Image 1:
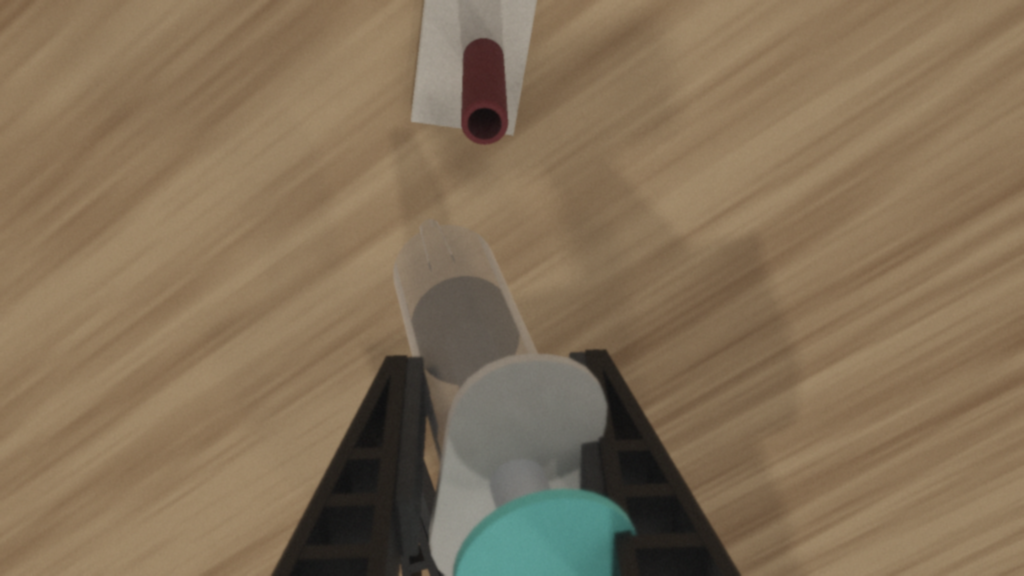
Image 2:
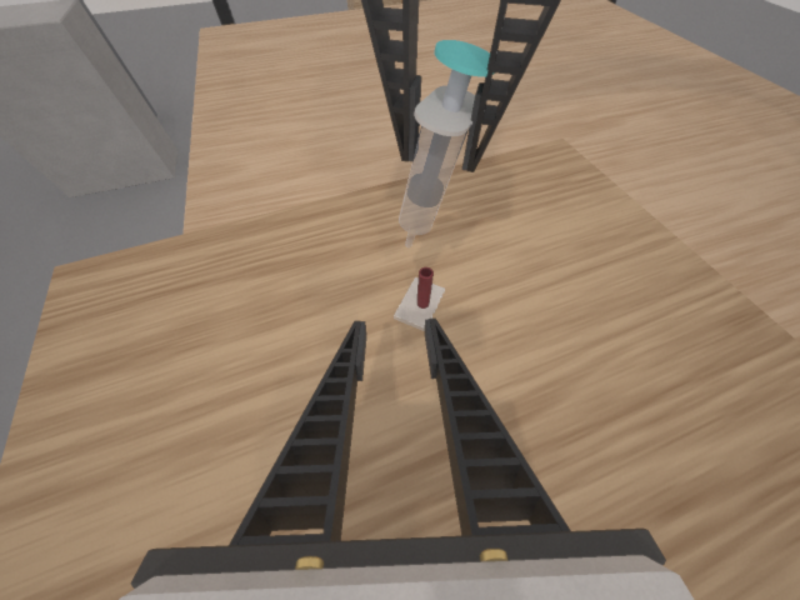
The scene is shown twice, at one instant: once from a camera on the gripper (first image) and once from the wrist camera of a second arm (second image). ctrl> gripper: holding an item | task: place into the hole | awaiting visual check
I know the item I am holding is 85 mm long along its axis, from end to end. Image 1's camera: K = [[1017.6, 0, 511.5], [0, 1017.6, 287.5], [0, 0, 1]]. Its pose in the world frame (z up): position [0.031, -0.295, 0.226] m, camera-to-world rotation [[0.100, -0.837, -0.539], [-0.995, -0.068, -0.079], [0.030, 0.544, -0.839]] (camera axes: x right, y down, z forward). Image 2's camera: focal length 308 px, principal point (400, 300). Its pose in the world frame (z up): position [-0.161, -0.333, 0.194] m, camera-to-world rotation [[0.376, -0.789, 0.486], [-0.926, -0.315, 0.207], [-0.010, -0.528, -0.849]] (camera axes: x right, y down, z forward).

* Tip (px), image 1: (429, 227)
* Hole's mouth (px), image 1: (484, 123)
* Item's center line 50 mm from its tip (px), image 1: (484, 386)
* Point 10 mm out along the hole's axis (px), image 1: (485, 145)
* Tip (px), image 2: (408, 245)
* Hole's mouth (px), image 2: (426, 272)
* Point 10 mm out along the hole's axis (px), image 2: (427, 262)
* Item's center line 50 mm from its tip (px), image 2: (434, 159)
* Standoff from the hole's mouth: 0.029 m
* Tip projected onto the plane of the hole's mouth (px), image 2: (407, 277)
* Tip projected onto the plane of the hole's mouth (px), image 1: (435, 156)

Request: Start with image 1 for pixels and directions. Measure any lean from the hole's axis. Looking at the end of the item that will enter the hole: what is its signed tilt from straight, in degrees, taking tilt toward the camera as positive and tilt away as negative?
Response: -5°

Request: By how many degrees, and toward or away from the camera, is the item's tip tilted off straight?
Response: 5 degrees, away from the camera.

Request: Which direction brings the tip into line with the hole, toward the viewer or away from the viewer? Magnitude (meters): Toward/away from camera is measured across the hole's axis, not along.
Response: Toward, 0.007 m

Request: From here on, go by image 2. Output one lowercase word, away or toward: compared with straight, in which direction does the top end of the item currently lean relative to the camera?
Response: away

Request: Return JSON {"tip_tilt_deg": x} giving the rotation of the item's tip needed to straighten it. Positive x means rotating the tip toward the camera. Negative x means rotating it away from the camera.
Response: {"tip_tilt_deg": -2}

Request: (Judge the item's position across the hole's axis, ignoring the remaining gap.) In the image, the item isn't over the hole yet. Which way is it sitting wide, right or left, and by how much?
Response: Left, 11 mm

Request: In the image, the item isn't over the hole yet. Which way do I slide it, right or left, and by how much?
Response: Right, 11 mm
